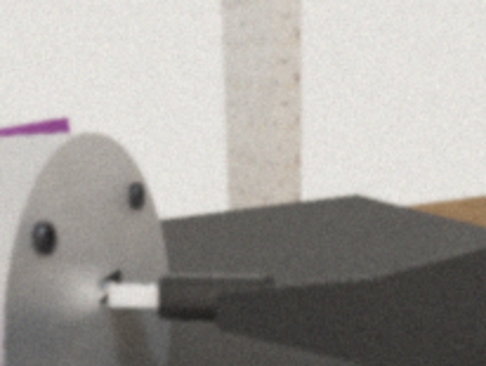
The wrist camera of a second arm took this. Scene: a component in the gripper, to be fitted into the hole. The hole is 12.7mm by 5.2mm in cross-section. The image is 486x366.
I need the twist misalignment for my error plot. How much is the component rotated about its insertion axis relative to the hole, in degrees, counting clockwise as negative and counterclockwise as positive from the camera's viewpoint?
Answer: -13°

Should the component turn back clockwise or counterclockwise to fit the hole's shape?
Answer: counterclockwise

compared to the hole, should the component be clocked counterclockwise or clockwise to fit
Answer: counterclockwise

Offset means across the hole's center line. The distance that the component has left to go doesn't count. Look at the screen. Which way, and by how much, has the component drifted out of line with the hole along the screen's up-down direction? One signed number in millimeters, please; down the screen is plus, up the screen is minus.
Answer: +1.8 mm

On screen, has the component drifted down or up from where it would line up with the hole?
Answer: Down

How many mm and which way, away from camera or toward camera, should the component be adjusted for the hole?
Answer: 3.6 mm toward the camera.

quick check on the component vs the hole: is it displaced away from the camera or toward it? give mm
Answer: away from the camera, 3.6 mm
